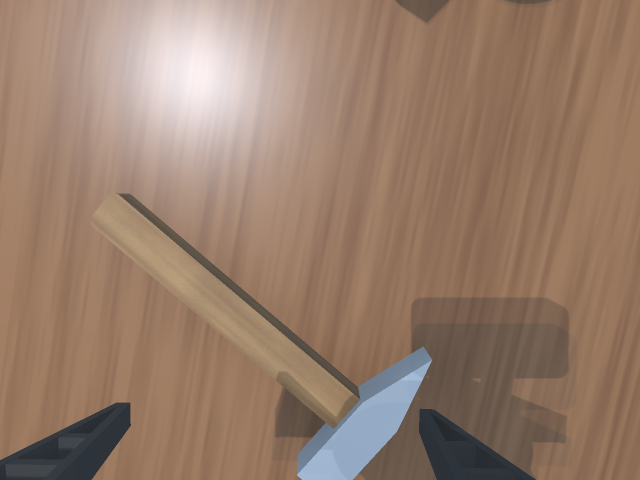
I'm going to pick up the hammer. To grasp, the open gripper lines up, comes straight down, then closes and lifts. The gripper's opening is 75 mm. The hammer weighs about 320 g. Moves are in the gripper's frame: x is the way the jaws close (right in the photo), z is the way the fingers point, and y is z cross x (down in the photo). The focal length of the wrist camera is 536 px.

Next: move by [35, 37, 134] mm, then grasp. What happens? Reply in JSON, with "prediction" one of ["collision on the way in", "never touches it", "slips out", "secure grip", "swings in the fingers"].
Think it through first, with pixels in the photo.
Open fingertips: [289, 375] and [434, 378]
Their height above the table: 12 mm
Way in: a finger hits the hammer at [288, 384].
Answer: {"prediction": "collision on the way in"}
